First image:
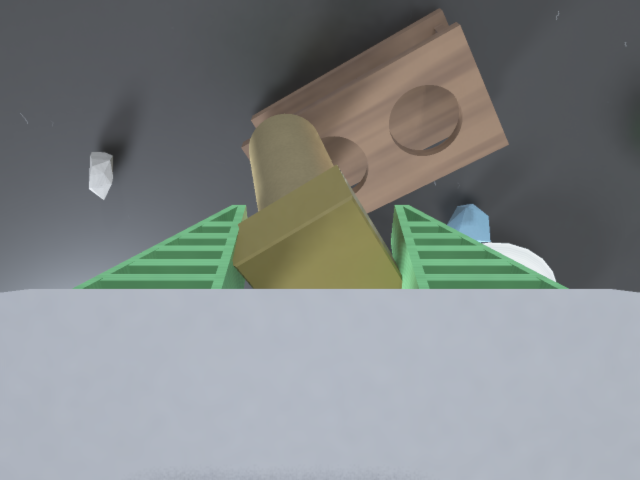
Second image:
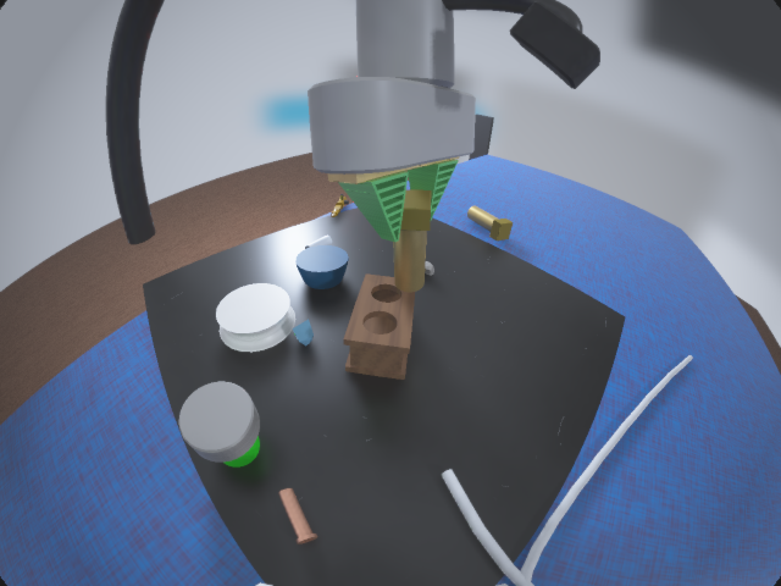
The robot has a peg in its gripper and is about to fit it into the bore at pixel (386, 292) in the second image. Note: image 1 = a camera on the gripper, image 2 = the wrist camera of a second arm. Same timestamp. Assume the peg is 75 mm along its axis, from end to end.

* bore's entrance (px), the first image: (333, 169)
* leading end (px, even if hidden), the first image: (284, 147)
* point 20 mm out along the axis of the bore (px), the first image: (334, 195)
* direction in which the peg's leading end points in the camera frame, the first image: [-0.17, -0.52, 0.84]
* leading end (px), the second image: (409, 283)
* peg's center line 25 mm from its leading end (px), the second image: (409, 258)
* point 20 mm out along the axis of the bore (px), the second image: (388, 271)
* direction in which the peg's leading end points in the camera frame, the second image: [0.04, 0.71, 0.70]
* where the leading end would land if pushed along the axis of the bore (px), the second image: (408, 289)
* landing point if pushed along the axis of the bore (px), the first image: (285, 141)

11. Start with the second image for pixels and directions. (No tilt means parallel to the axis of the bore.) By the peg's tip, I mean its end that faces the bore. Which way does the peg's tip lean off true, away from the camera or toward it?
Away

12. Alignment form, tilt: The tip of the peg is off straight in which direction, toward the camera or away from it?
The tip is off straight by 8.6° away from the camera.

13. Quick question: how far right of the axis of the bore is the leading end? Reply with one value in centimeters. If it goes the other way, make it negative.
1.7

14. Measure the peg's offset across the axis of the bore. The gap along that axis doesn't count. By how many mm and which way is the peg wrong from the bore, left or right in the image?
17 mm right

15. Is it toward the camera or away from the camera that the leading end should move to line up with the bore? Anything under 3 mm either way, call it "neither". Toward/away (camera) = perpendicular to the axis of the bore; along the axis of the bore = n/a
toward

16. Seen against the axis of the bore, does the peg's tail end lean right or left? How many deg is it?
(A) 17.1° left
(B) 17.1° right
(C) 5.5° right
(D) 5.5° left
D

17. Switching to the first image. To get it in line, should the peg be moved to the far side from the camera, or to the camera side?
To the far side from the camera, 9 mm.

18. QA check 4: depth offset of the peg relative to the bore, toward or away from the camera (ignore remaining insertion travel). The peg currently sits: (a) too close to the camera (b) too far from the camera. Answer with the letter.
a
